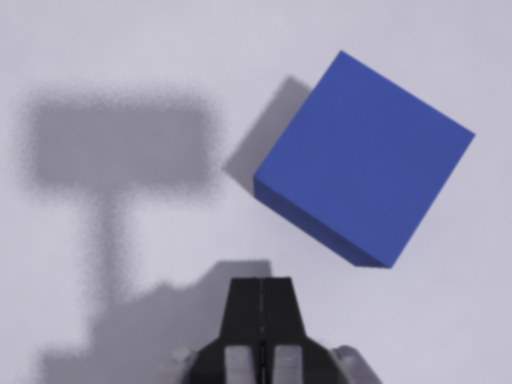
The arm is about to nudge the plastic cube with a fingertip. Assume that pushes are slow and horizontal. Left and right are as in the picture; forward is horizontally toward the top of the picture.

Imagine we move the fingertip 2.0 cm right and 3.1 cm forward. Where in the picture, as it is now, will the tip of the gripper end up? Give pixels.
[316, 211]

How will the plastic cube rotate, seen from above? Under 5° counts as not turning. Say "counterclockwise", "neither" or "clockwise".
neither
